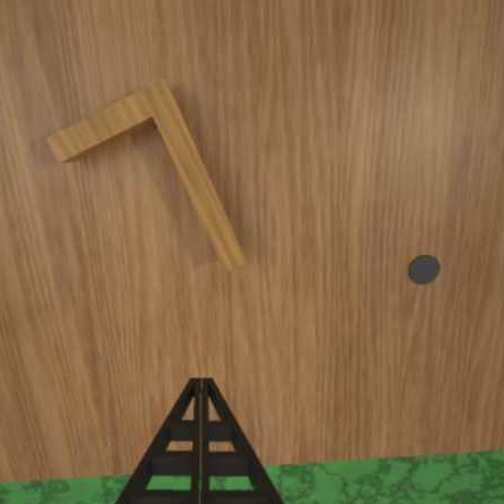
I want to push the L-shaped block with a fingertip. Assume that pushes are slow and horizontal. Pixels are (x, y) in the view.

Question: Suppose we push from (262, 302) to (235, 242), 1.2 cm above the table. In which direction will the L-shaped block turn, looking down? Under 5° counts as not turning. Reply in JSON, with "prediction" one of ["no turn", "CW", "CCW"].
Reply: {"prediction": "no turn"}
